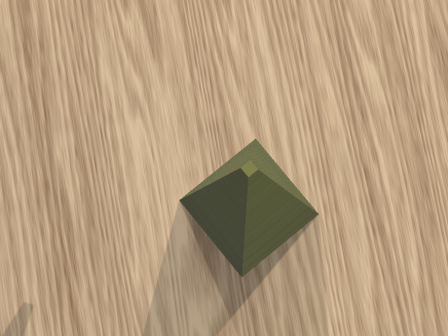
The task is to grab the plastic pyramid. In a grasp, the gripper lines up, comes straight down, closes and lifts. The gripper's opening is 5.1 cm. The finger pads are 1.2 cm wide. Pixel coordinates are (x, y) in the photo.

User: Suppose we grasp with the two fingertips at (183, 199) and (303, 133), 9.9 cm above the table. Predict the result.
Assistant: It's held firmly, and lifts cleanly.
